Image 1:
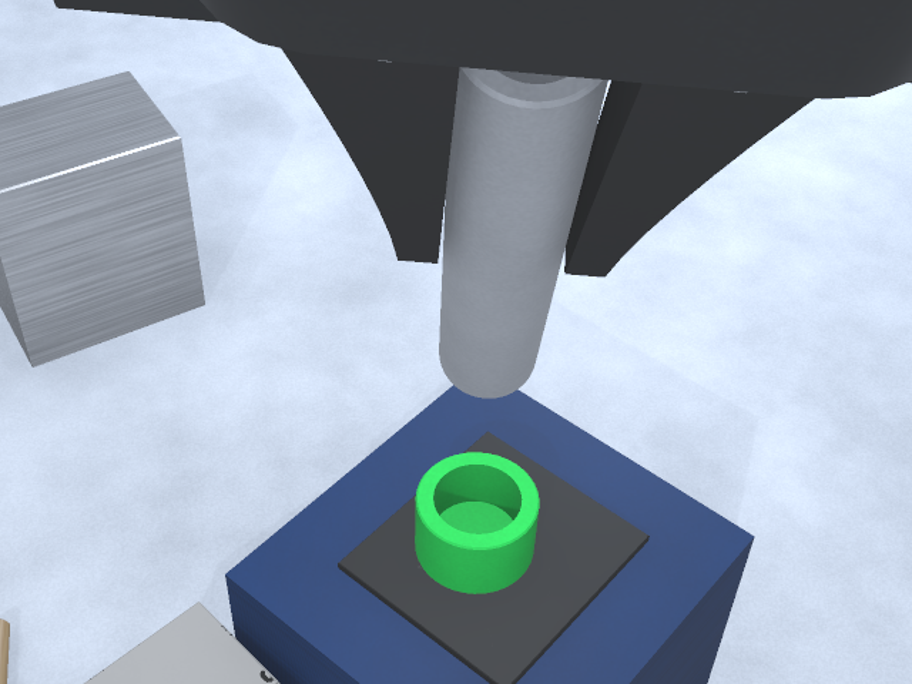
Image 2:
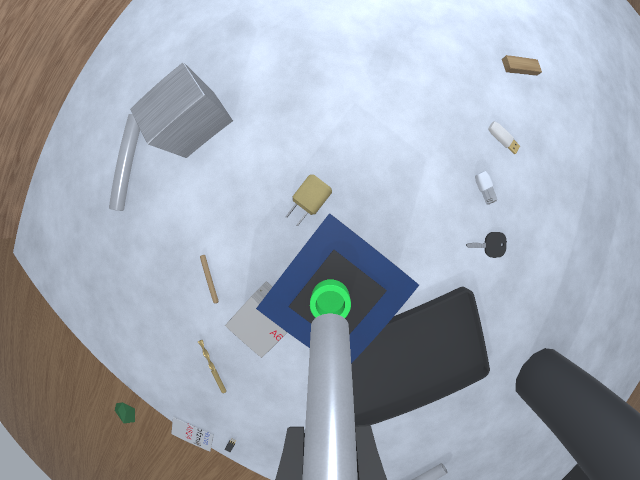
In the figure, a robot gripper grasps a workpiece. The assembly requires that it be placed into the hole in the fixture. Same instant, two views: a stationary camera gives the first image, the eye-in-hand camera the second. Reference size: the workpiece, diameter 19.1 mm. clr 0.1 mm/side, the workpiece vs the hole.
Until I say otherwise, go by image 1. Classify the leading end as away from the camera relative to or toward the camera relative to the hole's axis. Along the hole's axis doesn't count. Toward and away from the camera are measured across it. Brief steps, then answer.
Image 1: leading end at x=487, y=351, hole at x=477, y=498
Image 2: leading end at x=329, y=326, hole at x=330, y=305
Let g be the gap along the axis, d the offset away from image 1's camera, and s the offset to the right in image 1
s ≈ 0.0 mm
In image 1 it looks 28.5 mm out along the axis: 0.63 g + 0.78 d = 28.5
In image 2 it looks 11.2 mm out along the axis: 0.31 g - 0.95 d = 11.2
Solving: g = 42.6 mm, d = 2.1 mm
=> Away
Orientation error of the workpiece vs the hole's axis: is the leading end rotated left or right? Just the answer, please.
Left
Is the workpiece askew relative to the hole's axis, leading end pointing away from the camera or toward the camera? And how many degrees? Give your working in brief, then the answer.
If it were straight, the workpiece would be seen about 45° from end-on
It's seen about 20° from end-on
Its tail end leans 45 - 20 = 25° toward the camera, so its leading end points away from the camera
=> Away, 25 degrees
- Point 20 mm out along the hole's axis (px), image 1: x=481, y=437
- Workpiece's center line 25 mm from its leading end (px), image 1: x=494, y=304
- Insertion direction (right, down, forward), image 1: [-0.03, 0.71, 0.70]
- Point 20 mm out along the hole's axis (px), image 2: x=330, y=315
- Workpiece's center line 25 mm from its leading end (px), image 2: x=330, y=366
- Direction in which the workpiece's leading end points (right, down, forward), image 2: [0.02, -0.51, 0.86]
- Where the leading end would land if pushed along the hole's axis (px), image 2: x=330, y=302
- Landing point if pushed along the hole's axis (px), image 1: x=478, y=490
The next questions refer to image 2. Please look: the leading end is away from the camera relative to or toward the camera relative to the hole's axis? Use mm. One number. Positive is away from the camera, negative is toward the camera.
-2.1
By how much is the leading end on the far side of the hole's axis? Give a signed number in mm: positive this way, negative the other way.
-2.1
